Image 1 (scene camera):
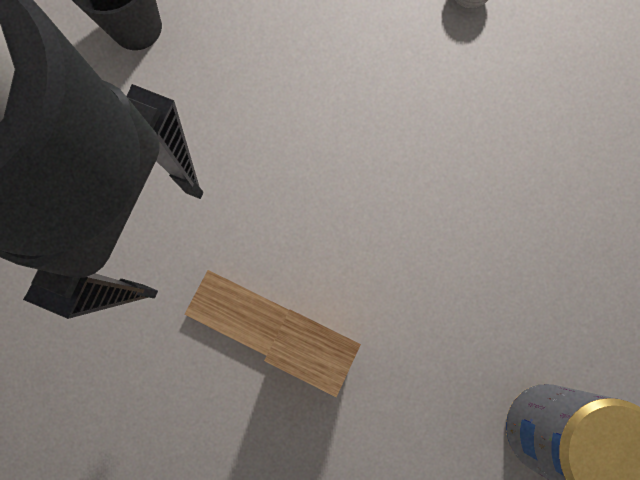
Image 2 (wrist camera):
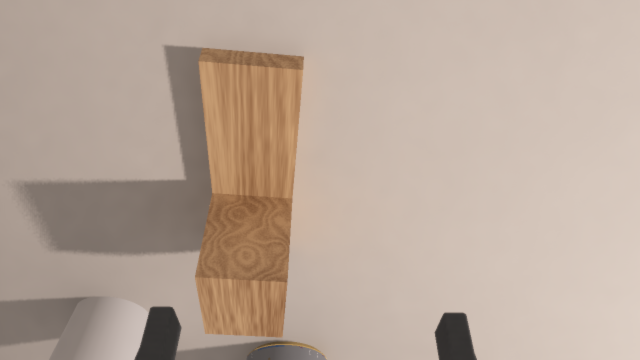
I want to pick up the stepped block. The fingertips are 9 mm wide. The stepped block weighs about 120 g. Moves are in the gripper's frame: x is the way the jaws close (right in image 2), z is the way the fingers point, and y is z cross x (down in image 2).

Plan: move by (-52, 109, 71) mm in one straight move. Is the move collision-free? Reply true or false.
false

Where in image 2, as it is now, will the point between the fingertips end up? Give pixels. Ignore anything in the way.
(210, 286)

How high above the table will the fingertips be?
53 mm

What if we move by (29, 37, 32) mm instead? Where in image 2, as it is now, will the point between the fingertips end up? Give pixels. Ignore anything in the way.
(391, 284)

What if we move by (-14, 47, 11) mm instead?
(265, 352)
